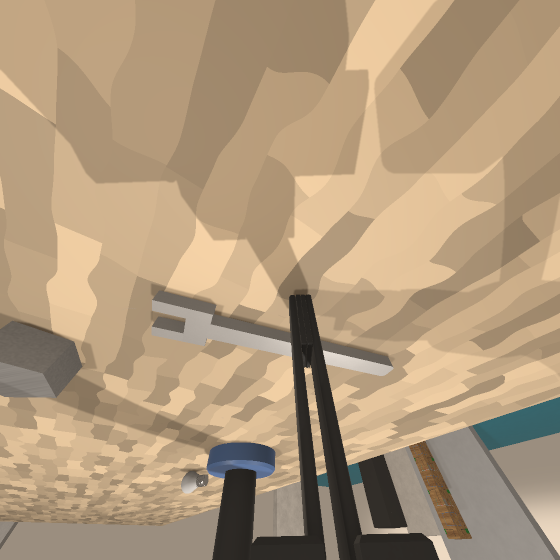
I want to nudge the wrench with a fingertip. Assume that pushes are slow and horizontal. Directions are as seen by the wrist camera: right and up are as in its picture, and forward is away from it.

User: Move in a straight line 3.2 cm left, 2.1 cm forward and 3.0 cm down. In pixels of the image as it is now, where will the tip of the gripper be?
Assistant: (246, 347)

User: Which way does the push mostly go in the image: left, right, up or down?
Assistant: left

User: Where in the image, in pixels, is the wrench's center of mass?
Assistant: (276, 341)

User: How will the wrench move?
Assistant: It slides, and turns counterclockwise by about 15° (seen from above).

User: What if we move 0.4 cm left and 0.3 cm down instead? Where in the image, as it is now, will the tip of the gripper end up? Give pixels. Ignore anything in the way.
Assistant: (293, 311)

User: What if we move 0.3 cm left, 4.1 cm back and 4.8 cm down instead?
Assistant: (301, 464)
